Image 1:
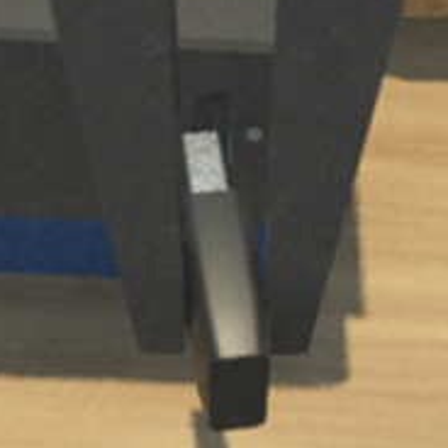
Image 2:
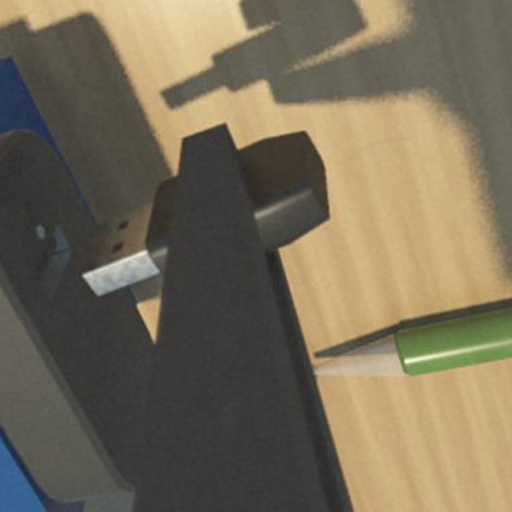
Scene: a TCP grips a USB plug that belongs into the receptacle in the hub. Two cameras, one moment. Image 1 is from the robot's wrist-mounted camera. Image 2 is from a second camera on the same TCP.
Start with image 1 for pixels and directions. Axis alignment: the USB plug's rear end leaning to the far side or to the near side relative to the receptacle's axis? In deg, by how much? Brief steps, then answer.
Tip at [200, 166]
30 mm back along its center line: [231, 352]
If it were straight, that would be at [197, 353]
The difference has a component of 0.7 px to the far side
At about 5.28 px/mm, that's 0.7 / 5.28 = 0.1 mm
Its rear end leans asin(0.1 / 30) = 0° that way
Final answer: 0°
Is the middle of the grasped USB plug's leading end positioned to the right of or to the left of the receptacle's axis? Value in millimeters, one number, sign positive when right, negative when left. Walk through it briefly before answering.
Tip at [200, 166], receptacle at [212, 130]
Gap along the axis ≈ 6.6 mm
Pushed straight in, it lands at [200, 130]
Its miss has a component of 12.3 px left
Scale that way ≈ 7.67 px/mm
Offset = 12.3 / 7.67 = 1.6 mm
Final answer: -1.6
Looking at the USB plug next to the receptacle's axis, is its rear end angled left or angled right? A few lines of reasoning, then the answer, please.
Tip at [200, 166]
30 mm back along its center line: [231, 352]
If it were straight, that would be at [197, 353]
The difference has a component of 33.5 px right
At about 8.57 px/mm, that's 33.5 / 8.57 = 3.9 mm
Its rear end leans asin(3.9 / 30) = 7° that way, so its tip points left
Final answer: right
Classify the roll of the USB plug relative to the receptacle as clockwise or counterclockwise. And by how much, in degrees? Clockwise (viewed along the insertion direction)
counterclockwise, 3°
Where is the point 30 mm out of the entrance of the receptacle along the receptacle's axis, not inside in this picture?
[211, 309]
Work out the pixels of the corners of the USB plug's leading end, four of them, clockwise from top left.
[181, 133], [217, 130], [217, 198], [183, 201]
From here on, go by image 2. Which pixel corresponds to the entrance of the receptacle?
[54, 261]
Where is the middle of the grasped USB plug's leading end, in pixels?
[97, 259]
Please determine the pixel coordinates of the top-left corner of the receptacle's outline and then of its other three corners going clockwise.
[57, 223], [71, 250], [51, 301], [35, 273]
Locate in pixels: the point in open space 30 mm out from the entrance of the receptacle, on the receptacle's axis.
[238, 213]
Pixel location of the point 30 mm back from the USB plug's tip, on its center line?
[276, 188]
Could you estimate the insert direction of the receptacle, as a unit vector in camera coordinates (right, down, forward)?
[-0.90, 0.29, 0.33]
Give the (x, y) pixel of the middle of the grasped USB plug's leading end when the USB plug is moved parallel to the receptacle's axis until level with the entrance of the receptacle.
[59, 269]
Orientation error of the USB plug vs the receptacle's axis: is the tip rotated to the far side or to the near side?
far side
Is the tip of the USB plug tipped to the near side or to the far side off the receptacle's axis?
far side
